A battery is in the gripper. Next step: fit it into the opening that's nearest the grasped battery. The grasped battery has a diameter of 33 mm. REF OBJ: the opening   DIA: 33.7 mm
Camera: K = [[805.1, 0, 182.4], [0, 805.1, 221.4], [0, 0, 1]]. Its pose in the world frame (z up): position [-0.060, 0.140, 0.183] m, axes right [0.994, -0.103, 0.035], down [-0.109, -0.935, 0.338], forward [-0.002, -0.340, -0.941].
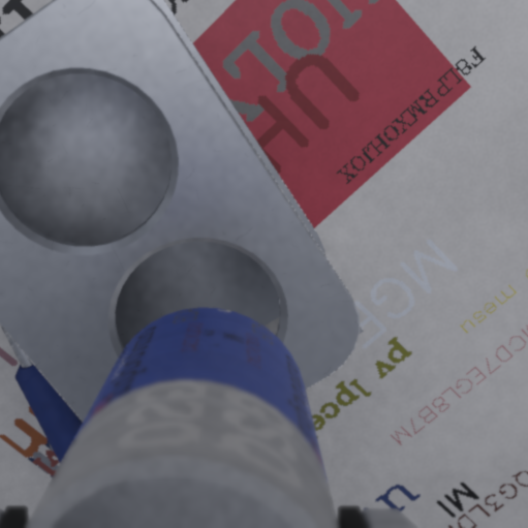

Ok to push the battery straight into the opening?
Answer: No. Tilt the battery's tail end 5° right and 14° farther from the camera, pivoting on its tip. Then guide it straight in.
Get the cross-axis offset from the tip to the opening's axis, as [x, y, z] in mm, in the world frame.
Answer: [0.3, 0.0, 0.0]
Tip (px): (206, 404)
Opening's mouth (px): (198, 321)
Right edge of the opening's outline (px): (281, 312)
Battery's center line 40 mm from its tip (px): (190, 520)
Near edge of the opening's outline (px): (189, 244)
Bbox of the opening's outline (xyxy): [114, 243, 281, 394]
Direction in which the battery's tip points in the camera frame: [0.07, -0.11, 0.99]
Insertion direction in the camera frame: [-0.03, -0.34, 0.94]
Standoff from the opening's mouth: 30.2 mm
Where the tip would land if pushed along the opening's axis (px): (196, 321)
